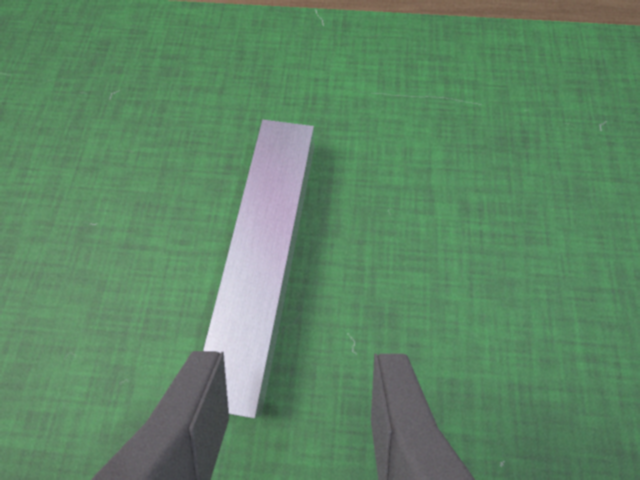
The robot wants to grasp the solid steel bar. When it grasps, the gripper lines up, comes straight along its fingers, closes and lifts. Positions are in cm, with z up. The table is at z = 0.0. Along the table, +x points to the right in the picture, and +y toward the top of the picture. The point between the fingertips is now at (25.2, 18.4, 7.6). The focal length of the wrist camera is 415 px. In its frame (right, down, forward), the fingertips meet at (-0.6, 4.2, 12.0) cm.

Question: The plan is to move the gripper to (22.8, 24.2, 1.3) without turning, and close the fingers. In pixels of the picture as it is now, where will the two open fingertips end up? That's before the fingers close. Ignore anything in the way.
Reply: (217, 261) and (303, 262)

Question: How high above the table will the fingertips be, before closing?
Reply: 1.3 cm

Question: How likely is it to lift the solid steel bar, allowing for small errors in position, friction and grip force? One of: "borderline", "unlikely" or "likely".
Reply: likely

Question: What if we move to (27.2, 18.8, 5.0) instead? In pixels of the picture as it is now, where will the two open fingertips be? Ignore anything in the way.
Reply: (299, 375) and (419, 377)

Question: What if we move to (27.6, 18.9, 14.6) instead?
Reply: (294, 332) and (607, 335)

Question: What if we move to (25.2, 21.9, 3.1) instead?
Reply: (257, 299) and (357, 300)

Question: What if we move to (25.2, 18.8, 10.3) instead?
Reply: (202, 366) and (383, 369)

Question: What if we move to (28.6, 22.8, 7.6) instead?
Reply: (341, 241) and (470, 243)

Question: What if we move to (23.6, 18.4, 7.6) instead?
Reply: (171, 385) and (316, 387)

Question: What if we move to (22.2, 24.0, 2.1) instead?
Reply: (197, 259) and (288, 260)
